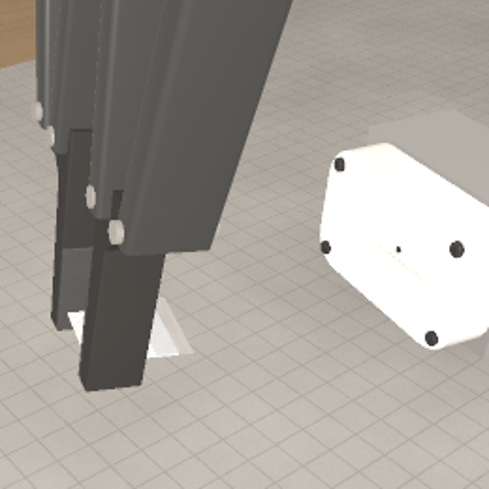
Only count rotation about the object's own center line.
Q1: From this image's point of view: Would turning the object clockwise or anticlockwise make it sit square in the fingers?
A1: anticlockwise

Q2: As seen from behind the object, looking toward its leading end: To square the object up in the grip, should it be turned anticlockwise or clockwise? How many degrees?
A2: anticlockwise, 6 degrees

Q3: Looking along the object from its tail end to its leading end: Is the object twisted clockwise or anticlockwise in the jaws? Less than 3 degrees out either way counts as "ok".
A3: clockwise
